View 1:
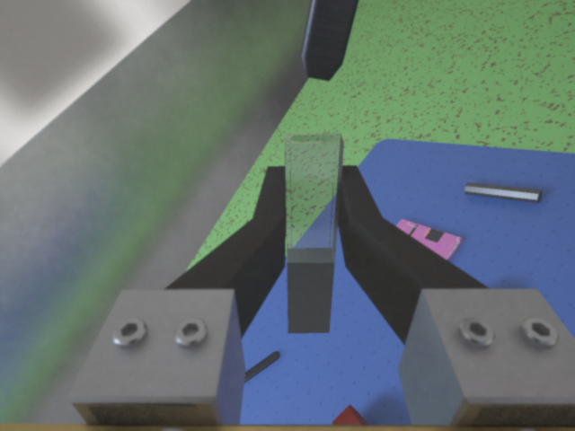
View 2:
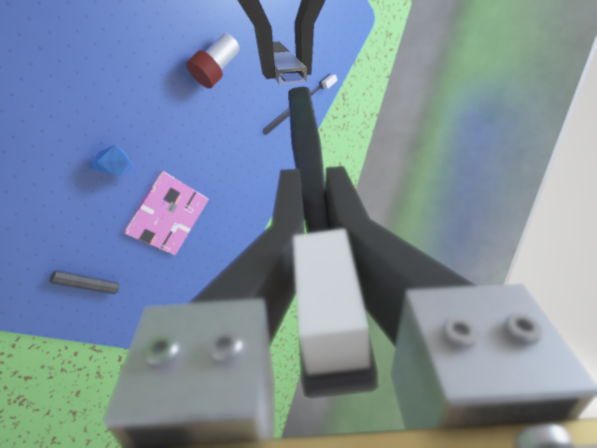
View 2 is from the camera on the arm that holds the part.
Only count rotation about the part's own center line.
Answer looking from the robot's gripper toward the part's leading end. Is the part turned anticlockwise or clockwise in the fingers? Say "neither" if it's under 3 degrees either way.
anticlockwise

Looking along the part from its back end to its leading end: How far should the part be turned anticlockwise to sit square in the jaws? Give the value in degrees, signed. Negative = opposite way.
-5.4
